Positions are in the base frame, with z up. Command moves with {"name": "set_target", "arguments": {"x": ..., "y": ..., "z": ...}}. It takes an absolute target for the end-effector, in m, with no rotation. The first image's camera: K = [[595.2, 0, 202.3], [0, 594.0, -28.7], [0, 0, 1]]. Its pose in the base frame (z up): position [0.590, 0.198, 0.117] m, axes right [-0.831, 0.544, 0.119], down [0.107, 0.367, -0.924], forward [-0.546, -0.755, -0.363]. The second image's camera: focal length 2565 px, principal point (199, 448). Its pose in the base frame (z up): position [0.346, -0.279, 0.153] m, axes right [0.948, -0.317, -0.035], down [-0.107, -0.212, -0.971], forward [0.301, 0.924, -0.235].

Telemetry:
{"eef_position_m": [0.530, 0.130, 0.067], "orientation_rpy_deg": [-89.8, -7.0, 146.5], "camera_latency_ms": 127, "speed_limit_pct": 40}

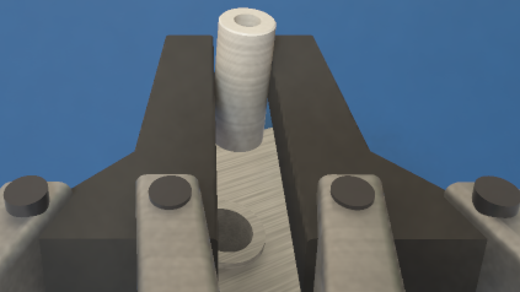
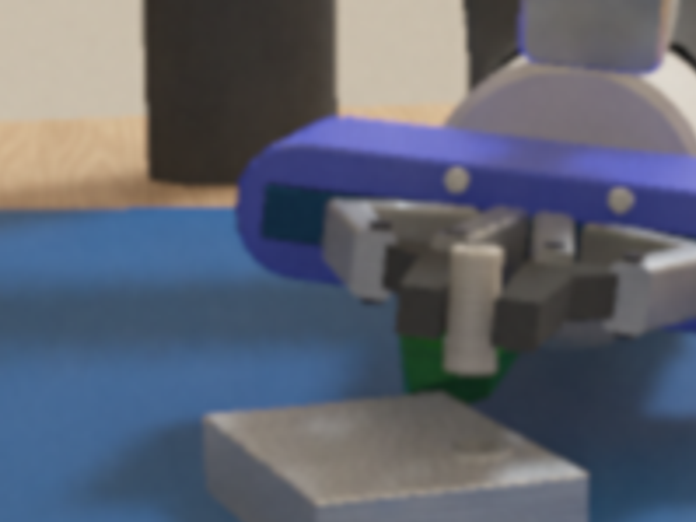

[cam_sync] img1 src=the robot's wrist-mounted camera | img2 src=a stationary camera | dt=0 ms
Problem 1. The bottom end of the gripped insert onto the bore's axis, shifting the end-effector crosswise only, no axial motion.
{"name": "set_target", "arguments": {"x": 0.533, "y": 0.134, "z": 0.067}}

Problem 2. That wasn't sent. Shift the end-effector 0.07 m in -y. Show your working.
Now at [0.530, 0.130, 0.067]
Move by [0.000, -0.070, 0.000]
x: 0.530 + 0.000 = 0.530
y: 0.130 - 0.070 = 0.060
z: 0.067 + 0.000 = 0.067
Answer: {"name": "set_target", "arguments": {"x": 0.530, "y": 0.060, "z": 0.067}}

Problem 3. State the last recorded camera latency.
127 ms
